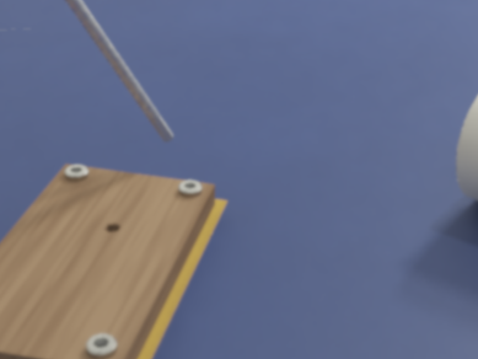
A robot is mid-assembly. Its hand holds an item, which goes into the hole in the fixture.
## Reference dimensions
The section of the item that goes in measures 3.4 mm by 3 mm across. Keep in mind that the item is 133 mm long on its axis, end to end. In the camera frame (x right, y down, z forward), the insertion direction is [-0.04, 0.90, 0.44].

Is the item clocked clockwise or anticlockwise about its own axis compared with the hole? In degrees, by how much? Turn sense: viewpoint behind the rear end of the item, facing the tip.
Can't tell exactly from this view: somewhere between 5° anticlockwise and 44° anticlockwise. I'd look again from closer, or from another side.
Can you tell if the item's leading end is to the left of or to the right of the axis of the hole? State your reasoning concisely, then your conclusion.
Tip at (168, 138), hole at (112, 227)
Gap along the axis ≈ 5.3 mm
Pushed straight in, it lands at (168, 154)
Its miss has a component of 58.4 px to the right
Scale that way ≈ 3.73 px/mm
Offset = 58.4 / 3.73 = 15.7 mm
Answer: right
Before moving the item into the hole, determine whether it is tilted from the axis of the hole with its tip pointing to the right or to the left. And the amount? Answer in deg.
right, 24°
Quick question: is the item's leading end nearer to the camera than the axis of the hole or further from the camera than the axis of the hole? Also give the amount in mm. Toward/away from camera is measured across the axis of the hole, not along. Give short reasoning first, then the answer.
Tip at (168, 138), hole at (112, 227)
Gap along the axis ≈ 5.3 mm
Pushed straight in, it lands at (168, 154)
Its miss has a component of 70.1 px further from the camera
Scale that way ≈ 1.9 px/mm
Offset = 70.1 / 1.9 = 36.9 mm
Answer: further, 36.9 mm
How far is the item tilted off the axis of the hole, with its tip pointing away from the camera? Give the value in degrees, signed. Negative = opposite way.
21
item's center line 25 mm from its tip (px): (131, 83)
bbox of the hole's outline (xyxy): [104, 223, 120, 231]
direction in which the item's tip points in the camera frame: [0.32, 0.60, 0.73]
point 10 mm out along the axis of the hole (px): (110, 193)
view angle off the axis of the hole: 57°
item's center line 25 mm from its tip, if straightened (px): (167, 58)
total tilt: 32°
